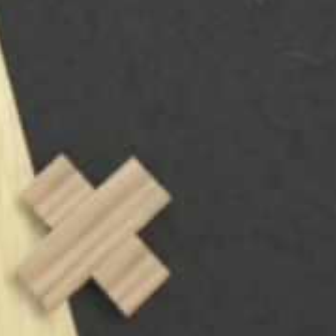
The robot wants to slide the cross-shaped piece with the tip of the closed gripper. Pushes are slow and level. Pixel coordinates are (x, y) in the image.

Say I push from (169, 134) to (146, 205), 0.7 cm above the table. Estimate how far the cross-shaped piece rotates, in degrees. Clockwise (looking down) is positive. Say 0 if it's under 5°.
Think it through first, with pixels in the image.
In the image, it goes mostly down.
The center of mass is at (94, 232).
The push's line passes right of the center of mass.
Pushing down, right of the center of mass, turns it clockwise.
Answer: 9
